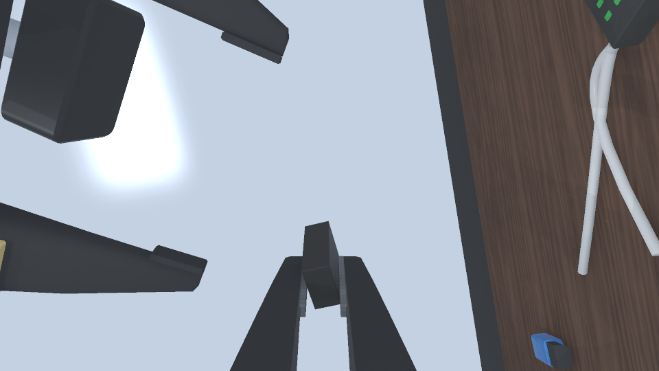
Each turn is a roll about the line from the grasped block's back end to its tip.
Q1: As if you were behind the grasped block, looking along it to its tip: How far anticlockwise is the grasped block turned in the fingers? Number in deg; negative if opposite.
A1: 15
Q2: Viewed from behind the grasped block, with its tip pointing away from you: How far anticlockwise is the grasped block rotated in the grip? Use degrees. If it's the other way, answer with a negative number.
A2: 15
